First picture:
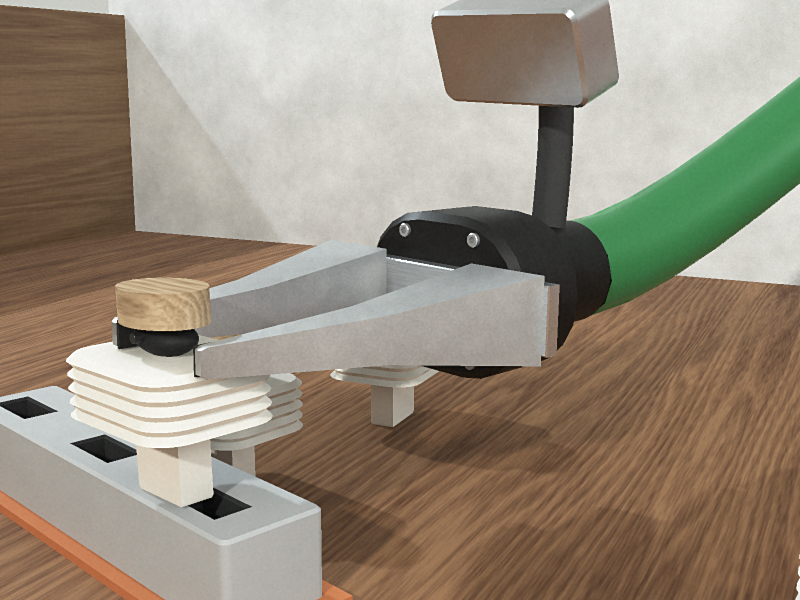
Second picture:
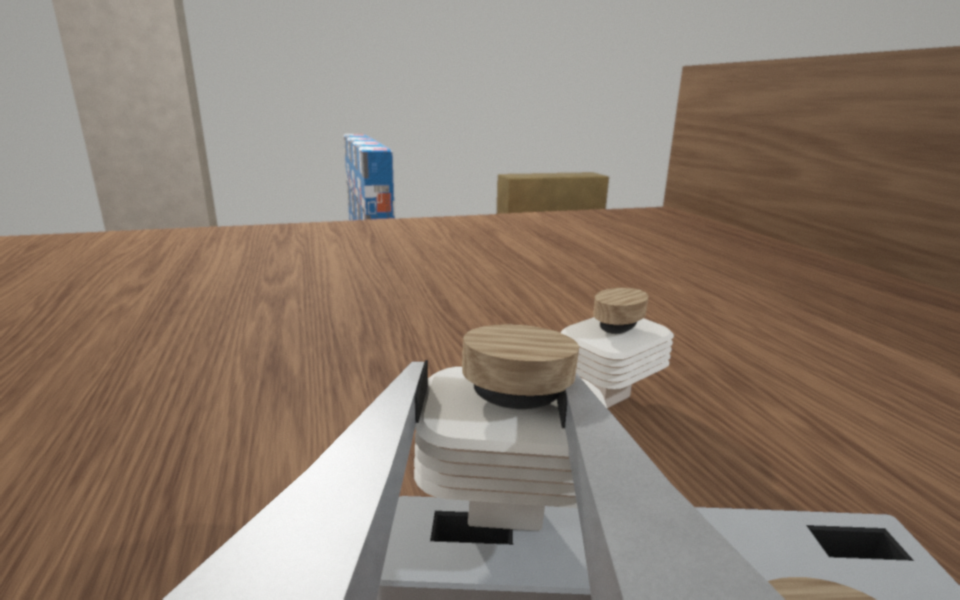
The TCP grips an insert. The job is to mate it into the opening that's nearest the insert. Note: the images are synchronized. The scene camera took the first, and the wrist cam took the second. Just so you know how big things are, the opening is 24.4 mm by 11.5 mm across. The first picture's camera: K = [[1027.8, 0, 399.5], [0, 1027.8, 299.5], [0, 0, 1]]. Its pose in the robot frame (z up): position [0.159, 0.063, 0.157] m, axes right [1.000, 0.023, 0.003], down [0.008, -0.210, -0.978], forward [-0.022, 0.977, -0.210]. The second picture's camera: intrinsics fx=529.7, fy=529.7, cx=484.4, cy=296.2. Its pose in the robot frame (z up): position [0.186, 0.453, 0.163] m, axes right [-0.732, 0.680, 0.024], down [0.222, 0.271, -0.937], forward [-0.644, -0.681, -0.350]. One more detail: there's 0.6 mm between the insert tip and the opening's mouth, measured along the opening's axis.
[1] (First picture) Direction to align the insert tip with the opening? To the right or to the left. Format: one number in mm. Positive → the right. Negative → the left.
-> 9.6
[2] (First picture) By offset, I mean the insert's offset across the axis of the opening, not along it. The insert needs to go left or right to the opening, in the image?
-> Right
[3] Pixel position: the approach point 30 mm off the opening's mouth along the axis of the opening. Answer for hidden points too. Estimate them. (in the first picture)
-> (204, 405)
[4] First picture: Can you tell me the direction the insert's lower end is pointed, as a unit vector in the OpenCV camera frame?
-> [0.02, 0.98, 0.18]
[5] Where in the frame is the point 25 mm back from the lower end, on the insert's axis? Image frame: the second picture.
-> (510, 454)
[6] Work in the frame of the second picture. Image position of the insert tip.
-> (504, 516)
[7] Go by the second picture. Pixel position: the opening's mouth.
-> (472, 527)
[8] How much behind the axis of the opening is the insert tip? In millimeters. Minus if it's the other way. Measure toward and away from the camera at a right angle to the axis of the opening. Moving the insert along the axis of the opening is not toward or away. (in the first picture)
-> 6.4
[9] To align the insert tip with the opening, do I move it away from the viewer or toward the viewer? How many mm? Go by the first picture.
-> 6.4 mm toward
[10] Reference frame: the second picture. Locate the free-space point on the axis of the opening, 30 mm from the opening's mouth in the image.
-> (474, 450)
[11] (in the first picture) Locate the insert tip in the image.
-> (175, 492)
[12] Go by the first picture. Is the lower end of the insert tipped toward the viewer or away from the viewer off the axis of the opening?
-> toward
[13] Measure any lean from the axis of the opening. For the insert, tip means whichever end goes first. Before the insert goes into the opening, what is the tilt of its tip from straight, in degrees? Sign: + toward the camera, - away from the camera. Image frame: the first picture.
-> +2°
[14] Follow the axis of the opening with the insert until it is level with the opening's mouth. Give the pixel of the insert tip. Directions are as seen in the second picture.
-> (504, 517)
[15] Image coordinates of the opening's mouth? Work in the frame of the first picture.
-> (208, 500)
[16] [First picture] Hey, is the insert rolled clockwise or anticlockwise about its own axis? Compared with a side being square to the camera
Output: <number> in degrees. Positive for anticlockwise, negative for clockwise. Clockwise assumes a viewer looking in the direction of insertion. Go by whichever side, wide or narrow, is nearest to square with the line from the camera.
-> 31
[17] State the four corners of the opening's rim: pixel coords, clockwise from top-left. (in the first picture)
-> (170, 494), (201, 484), (247, 506), (215, 517)
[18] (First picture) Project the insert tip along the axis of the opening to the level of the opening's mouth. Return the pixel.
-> (176, 494)
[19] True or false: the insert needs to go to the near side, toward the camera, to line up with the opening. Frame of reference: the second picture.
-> True
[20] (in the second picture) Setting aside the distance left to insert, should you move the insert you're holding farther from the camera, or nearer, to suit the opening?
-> Nearer
